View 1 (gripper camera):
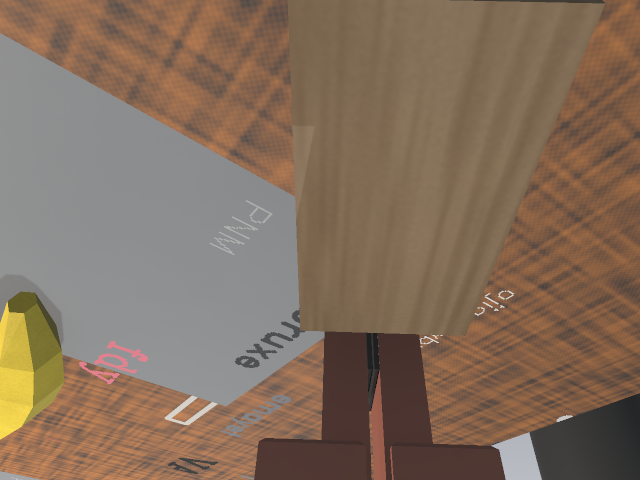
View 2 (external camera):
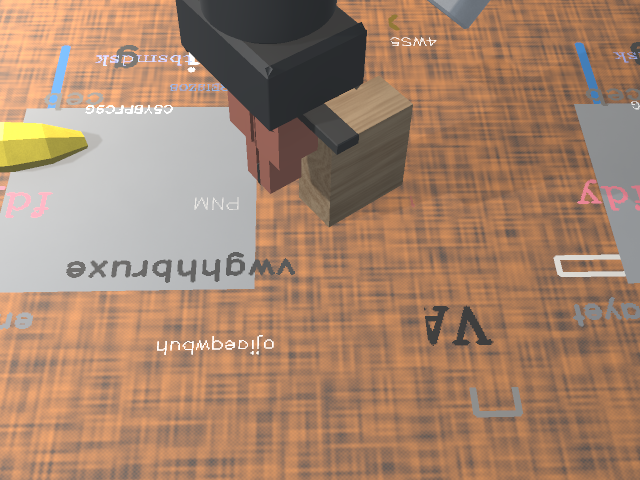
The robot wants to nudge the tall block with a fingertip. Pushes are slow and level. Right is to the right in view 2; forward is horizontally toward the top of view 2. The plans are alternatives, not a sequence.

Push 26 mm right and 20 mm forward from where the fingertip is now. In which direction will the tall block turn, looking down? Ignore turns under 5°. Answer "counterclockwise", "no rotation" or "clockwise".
no rotation

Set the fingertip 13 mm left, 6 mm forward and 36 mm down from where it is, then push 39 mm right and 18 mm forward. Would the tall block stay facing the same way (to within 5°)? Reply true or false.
true

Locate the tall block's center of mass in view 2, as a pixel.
[353, 152]

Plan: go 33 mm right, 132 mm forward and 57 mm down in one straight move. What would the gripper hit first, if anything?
The tall block

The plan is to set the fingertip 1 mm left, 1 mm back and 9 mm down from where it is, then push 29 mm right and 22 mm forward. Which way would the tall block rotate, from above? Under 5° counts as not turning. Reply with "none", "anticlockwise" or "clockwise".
none
